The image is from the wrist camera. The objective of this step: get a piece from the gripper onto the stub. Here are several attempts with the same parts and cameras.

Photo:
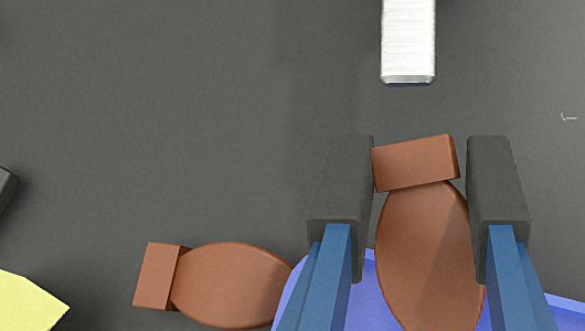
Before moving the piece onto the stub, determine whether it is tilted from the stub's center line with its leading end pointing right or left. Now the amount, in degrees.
left, 11°

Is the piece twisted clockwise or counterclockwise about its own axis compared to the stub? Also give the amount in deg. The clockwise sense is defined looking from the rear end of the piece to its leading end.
counterclockwise, 6°

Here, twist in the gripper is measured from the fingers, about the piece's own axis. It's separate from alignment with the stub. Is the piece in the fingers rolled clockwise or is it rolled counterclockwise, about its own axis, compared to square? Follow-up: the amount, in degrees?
counterclockwise, 9°

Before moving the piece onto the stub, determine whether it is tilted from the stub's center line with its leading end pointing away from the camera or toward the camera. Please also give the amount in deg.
toward, 11°

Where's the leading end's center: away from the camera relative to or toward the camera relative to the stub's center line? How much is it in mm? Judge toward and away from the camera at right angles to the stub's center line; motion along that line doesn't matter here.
away, 7.6 mm
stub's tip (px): (407, 84)
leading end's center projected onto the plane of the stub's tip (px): (412, 96)

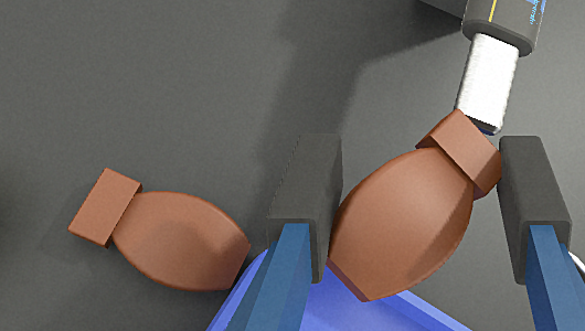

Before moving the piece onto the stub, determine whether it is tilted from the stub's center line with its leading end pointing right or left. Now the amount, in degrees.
right, 26°

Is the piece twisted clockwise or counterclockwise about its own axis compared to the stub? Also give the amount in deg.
0°

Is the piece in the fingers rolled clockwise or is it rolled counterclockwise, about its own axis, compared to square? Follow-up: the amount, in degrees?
clockwise, 26°

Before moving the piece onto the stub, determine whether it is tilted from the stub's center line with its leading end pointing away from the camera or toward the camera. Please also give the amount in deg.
away, 11°

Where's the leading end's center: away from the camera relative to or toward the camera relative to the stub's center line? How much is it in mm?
toward, 3.6 mm
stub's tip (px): (475, 128)
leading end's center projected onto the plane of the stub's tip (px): (481, 123)

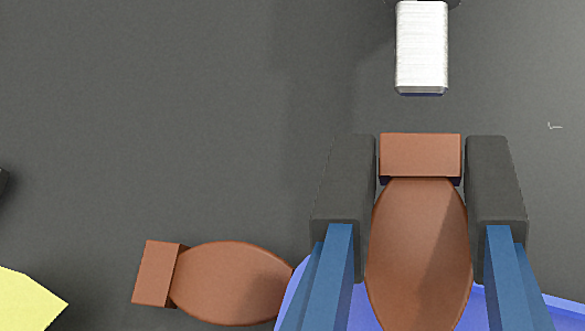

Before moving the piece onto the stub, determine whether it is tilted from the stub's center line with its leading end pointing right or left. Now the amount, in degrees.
0°

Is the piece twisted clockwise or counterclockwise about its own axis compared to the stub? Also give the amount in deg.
0°

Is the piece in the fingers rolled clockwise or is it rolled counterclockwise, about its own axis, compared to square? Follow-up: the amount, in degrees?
0°

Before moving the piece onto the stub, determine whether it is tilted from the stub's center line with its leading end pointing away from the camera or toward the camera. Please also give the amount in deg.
0°

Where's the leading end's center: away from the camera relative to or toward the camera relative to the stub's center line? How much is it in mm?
0.0 mm
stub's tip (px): (421, 94)
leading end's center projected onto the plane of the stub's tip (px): (421, 94)

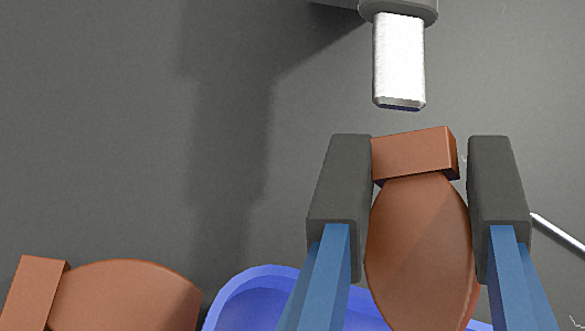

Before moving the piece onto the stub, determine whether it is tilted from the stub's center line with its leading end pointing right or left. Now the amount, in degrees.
left, 4°

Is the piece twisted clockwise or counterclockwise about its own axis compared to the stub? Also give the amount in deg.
counterclockwise, 33°

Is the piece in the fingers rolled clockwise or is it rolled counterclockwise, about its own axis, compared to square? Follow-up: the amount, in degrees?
counterclockwise, 14°

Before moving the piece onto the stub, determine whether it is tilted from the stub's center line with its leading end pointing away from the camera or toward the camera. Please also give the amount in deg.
toward, 1°

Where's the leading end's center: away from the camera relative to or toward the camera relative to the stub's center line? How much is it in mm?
away, 1.9 mm
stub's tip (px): (399, 107)
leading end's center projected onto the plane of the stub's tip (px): (412, 111)

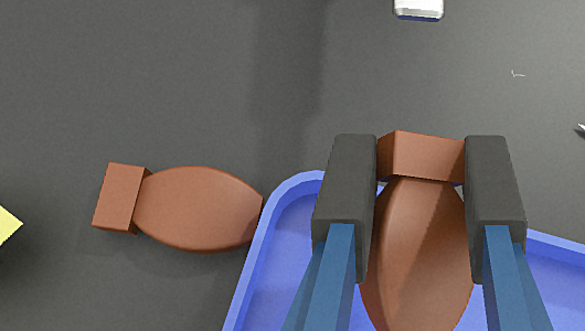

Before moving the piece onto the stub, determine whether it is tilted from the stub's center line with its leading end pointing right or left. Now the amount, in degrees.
right, 2°

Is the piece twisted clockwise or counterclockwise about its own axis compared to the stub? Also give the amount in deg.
clockwise, 18°

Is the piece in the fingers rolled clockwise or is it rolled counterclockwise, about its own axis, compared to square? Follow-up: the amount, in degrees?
clockwise, 27°

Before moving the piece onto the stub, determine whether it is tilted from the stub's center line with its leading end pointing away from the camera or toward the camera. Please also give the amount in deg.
toward, 1°

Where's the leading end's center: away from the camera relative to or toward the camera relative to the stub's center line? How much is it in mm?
away, 1.0 mm
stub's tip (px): (418, 18)
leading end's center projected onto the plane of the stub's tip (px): (424, 20)

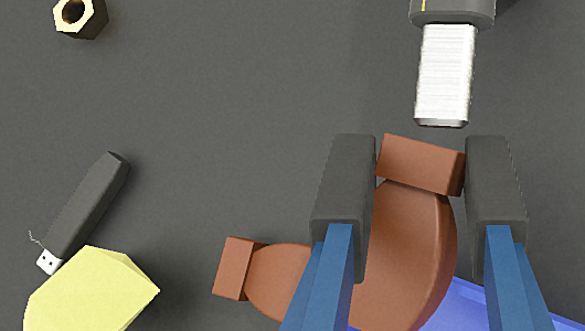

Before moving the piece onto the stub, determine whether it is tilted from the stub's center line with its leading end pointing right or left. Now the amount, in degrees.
right, 9°

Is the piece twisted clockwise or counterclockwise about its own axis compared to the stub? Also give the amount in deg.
counterclockwise, 5°

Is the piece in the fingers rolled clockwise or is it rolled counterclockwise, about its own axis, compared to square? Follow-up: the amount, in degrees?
counterclockwise, 22°

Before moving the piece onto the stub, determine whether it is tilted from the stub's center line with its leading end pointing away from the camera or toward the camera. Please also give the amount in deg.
toward, 9°

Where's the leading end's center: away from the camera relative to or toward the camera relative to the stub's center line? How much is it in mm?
away, 4.4 mm
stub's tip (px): (440, 126)
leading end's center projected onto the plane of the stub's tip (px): (429, 129)

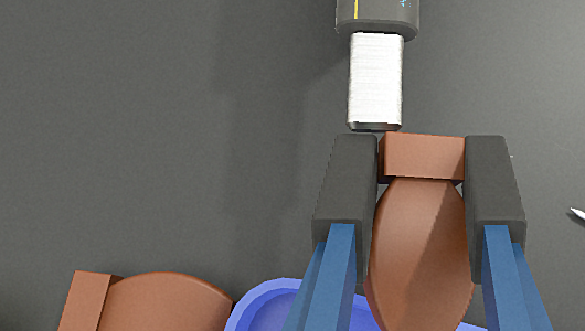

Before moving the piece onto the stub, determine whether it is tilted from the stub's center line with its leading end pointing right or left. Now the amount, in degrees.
0°

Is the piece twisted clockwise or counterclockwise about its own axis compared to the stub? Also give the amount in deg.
clockwise, 8°

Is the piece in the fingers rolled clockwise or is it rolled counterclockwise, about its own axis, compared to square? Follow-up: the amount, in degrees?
clockwise, 13°

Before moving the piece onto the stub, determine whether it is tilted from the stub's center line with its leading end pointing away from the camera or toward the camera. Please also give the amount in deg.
toward, 2°

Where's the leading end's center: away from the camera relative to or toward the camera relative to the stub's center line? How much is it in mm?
away, 1.0 mm
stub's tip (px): (373, 131)
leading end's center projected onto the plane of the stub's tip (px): (421, 133)

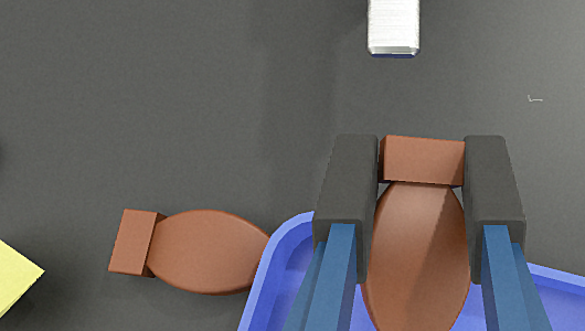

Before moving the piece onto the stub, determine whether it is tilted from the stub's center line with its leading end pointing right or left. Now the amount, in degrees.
right, 3°

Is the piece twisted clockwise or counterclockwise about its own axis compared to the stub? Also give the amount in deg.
clockwise, 11°

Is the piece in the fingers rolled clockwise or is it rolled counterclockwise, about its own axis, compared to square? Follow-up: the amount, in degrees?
clockwise, 11°

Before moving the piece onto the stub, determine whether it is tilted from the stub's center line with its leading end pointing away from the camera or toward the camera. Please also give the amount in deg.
toward, 8°

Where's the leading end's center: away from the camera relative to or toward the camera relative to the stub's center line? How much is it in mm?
away, 1.7 mm
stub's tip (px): (392, 56)
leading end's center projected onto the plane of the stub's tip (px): (423, 59)
